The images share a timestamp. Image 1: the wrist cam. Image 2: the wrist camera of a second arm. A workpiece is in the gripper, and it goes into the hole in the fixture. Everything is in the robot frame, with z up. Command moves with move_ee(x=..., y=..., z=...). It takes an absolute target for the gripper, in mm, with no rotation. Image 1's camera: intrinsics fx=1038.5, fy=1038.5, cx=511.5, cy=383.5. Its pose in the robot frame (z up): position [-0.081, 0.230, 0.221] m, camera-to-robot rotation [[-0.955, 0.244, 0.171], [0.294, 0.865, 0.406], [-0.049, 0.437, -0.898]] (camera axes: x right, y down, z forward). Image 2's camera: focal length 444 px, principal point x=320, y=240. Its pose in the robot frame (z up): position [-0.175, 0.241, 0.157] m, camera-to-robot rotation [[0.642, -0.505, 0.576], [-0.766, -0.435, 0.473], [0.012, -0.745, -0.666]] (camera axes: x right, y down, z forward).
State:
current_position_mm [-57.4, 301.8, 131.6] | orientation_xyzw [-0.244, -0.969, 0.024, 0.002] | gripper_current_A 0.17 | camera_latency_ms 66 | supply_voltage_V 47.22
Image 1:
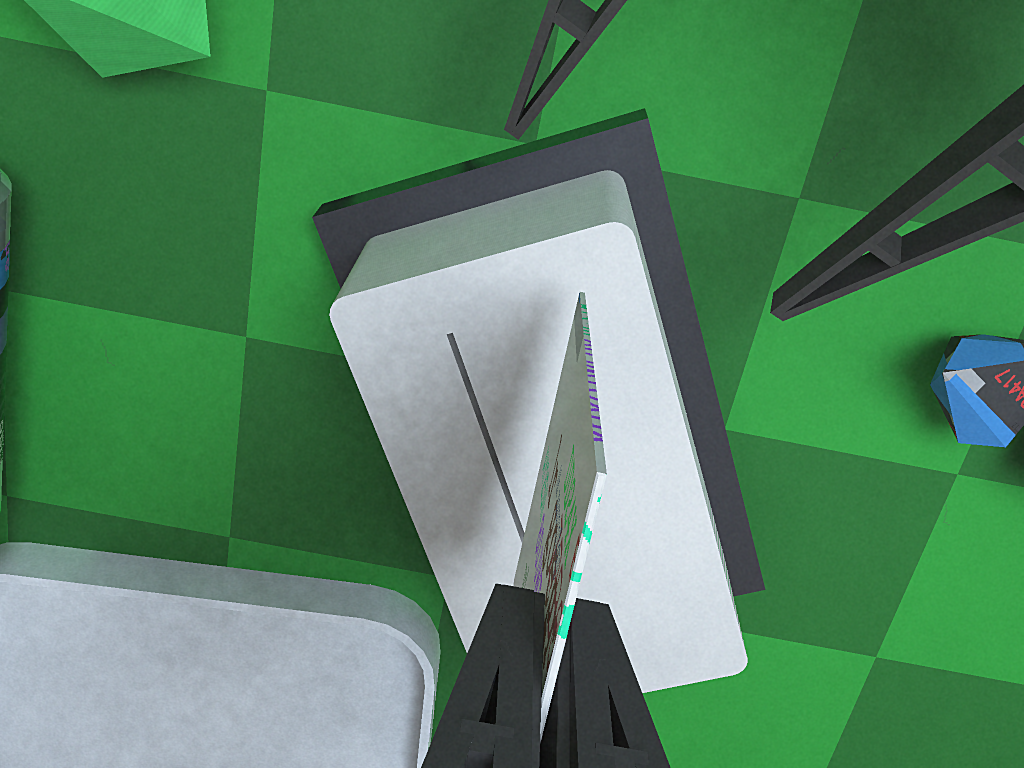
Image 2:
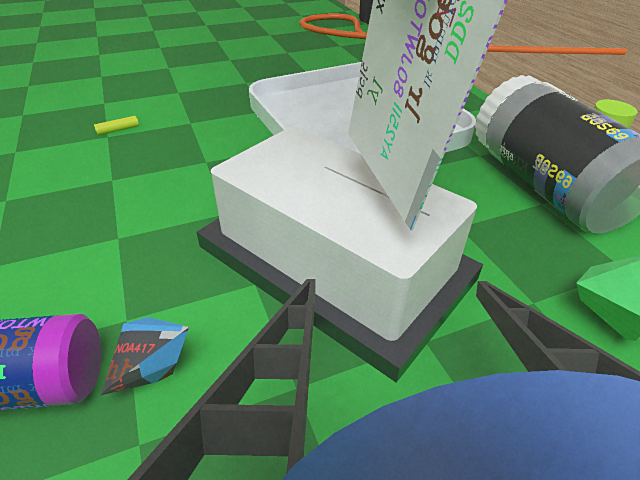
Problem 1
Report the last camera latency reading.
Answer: 66 ms
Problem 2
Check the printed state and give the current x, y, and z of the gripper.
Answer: [-57.4, 301.8, 131.6]
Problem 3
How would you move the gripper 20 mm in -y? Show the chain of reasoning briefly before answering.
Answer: Now at [-57.4, 301.8, 131.6]
Move by [0.0, -20.0, 0.0]
x: -57.4 + 0.0 = -57.4
y: 301.8 - 20.0 = 281.8
z: 131.6 + 0.0 = 131.6
=> move_ee(x=-57.4, y=281.8, z=131.6)
